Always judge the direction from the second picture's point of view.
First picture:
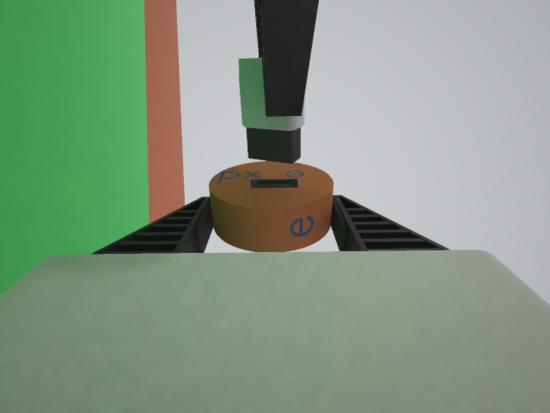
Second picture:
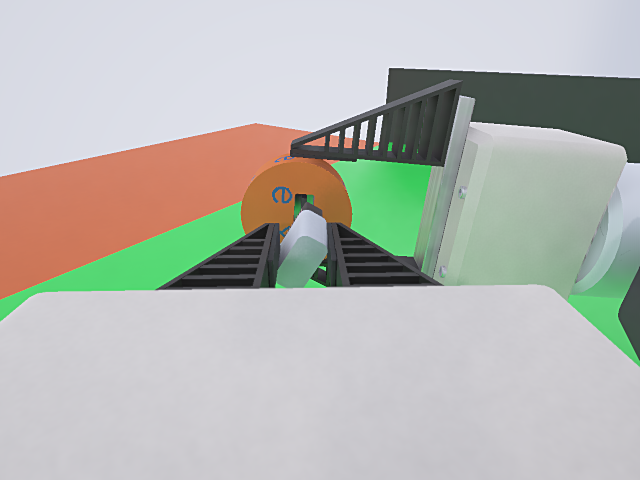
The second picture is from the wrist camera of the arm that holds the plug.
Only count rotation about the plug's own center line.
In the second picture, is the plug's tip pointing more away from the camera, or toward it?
away
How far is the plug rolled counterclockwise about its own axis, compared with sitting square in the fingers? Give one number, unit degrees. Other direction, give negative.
-31
